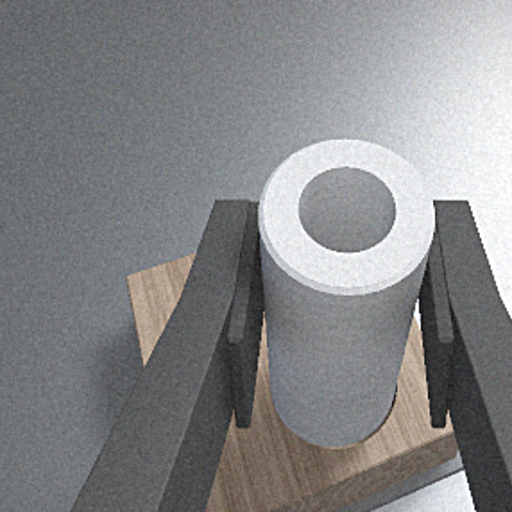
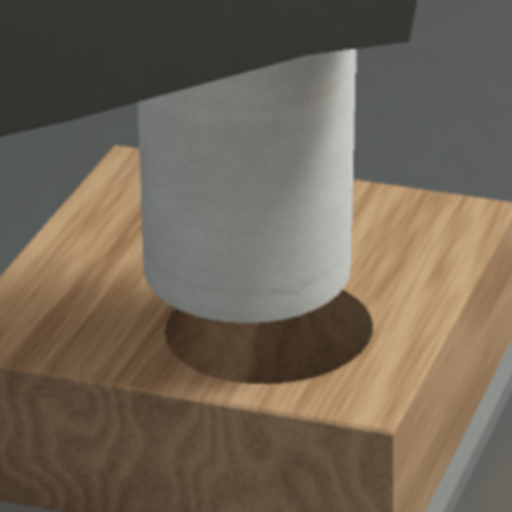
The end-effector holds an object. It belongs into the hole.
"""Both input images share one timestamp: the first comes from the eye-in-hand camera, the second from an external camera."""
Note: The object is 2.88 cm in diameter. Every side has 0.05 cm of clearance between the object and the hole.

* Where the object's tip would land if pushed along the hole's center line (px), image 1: (333, 396)
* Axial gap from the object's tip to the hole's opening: 11.5 mm
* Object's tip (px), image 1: (332, 378)
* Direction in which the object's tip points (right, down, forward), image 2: [-0.03, 0.81, 0.59]
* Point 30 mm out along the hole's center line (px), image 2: (262, 139)
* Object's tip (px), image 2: (247, 266)
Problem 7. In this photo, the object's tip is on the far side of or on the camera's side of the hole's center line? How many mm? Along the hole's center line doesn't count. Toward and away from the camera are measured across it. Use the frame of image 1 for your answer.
Camera's side, 3.3 mm
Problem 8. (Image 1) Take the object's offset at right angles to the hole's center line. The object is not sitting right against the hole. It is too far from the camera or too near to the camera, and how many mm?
Too near to the camera, by 3.3 mm.
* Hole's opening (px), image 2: (269, 327)
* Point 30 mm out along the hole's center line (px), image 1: (334, 329)
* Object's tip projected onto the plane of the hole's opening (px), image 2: (250, 336)
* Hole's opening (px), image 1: (336, 382)
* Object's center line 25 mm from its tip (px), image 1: (336, 332)
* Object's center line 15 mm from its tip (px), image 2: (246, 171)
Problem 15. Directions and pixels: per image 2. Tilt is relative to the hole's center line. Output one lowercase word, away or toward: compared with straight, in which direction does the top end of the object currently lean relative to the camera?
toward
